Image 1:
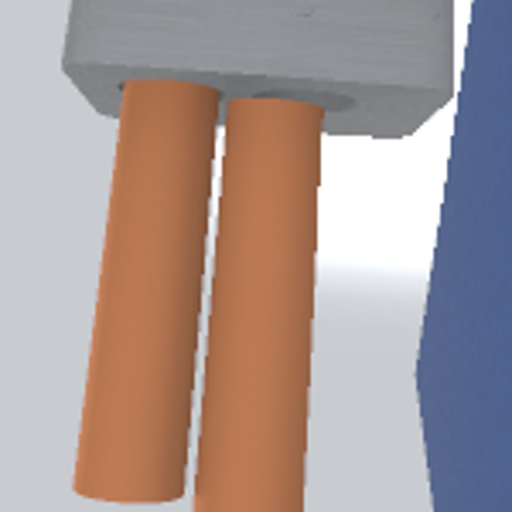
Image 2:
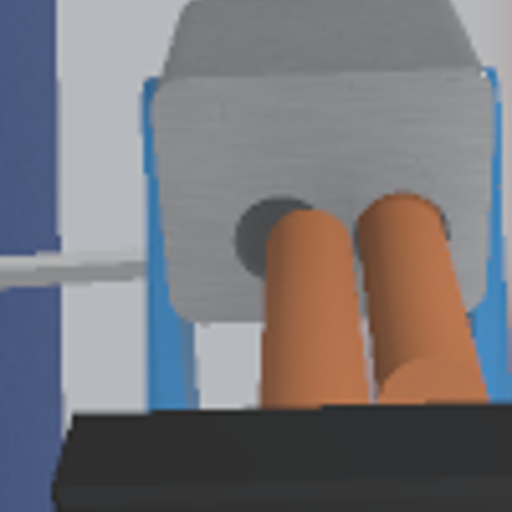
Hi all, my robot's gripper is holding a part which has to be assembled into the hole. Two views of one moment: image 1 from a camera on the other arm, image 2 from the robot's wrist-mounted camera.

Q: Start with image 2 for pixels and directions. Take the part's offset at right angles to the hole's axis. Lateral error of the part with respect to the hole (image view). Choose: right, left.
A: Right
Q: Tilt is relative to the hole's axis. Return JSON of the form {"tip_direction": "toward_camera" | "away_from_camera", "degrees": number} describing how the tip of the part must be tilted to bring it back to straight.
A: {"tip_direction": "toward_camera", "degrees": 2.8}
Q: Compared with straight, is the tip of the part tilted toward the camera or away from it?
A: The tip is tilted 2.8° away from the camera.
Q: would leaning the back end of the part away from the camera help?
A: yes
